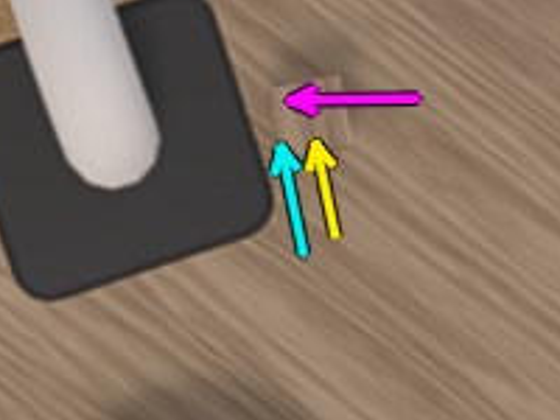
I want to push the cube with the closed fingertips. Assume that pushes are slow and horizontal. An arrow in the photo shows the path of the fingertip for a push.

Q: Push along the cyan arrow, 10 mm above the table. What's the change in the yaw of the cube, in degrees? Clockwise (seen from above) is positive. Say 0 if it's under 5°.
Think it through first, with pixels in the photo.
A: The push goes from (303, 253) to (281, 147).
In the photo, it goes mostly up.
The center of mass is at (309, 119).
The push's line passes left of the center of mass.
Pushing up, left of the center of mass, turns it clockwise.
Answer: 29
